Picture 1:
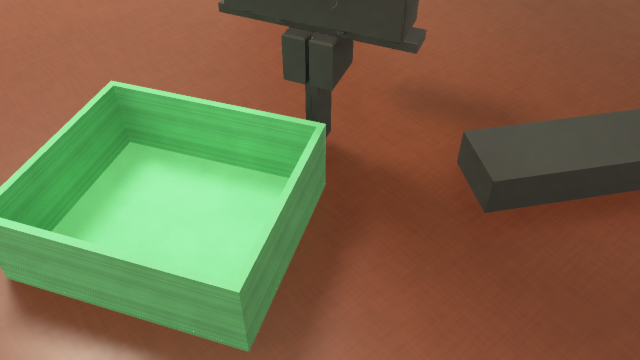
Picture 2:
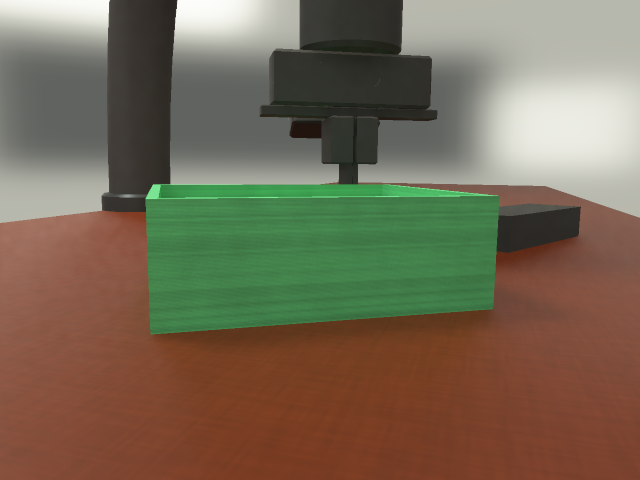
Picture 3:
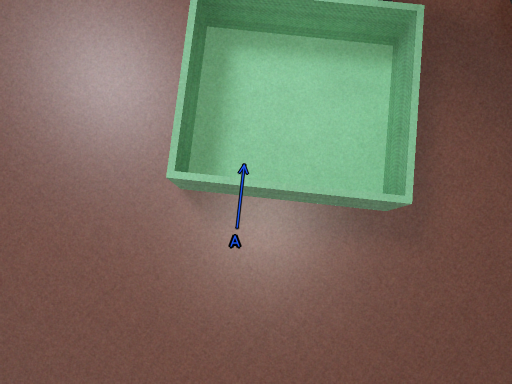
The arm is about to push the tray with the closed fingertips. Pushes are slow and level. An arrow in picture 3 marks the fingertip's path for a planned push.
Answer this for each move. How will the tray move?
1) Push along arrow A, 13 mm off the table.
It slides, and turns clockwise by about 10° (seen from above).
